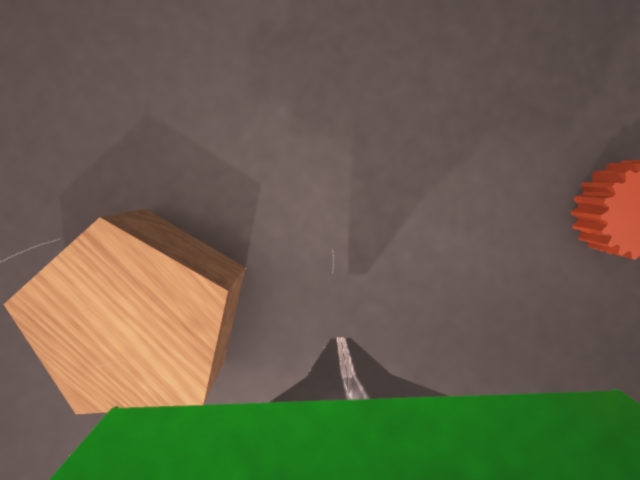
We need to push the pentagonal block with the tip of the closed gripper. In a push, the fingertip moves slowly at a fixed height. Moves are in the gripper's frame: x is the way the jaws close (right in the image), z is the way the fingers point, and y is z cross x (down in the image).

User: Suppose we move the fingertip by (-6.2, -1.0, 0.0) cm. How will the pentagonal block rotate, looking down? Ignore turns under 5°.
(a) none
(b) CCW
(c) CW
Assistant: a

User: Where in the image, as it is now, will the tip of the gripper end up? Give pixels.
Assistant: (186, 330)
